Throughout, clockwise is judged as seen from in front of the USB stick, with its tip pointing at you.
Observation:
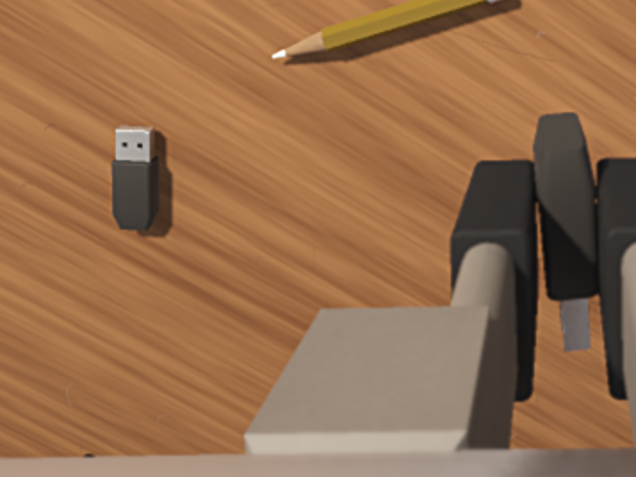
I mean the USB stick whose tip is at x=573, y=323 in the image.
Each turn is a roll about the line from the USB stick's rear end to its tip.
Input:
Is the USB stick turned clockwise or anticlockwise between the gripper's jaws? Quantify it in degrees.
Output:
Clockwise, 5°

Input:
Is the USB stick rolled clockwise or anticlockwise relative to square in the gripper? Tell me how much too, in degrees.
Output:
Clockwise, 5°

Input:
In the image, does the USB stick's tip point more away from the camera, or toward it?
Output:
Away
